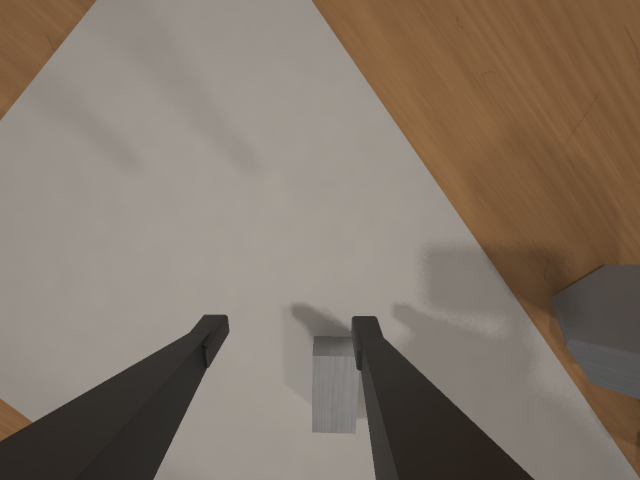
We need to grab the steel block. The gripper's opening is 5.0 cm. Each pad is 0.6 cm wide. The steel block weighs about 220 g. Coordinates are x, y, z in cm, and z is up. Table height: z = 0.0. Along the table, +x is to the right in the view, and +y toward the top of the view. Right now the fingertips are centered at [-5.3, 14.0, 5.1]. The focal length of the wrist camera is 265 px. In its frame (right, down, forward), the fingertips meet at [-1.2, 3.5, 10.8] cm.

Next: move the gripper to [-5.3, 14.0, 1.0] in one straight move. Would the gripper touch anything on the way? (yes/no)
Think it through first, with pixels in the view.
Path of the gripper's tip: [289, 324] to [299, 281]
Height above the table: 5.1 cm to 1.0 cm
Nothing is in the way.
Answer: no
